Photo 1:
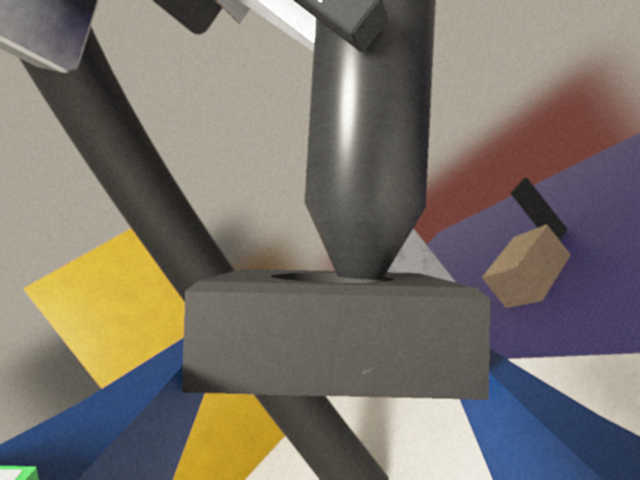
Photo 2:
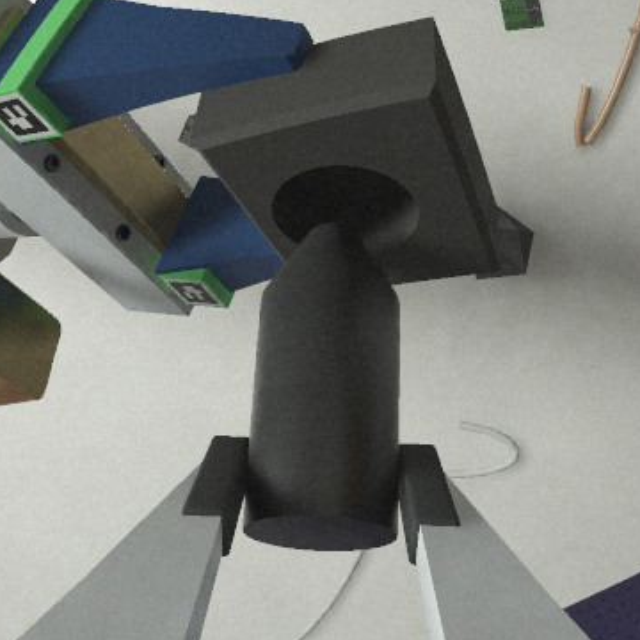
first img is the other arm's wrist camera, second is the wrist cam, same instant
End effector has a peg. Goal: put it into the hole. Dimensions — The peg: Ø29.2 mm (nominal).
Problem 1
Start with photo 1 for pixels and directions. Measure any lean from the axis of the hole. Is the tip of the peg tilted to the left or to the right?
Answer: The tip is tilted to the left.
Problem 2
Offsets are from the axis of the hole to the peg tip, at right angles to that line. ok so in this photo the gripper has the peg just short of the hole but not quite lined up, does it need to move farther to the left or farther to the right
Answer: farther to the left
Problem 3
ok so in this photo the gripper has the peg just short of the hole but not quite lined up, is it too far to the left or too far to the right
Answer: too far to the right
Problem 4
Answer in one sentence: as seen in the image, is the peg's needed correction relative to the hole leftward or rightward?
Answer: Its needed correction is leftward.
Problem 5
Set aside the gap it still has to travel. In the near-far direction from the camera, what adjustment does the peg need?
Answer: Move it farther from the camera.
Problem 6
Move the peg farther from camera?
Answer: Yes
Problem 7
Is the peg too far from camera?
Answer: No
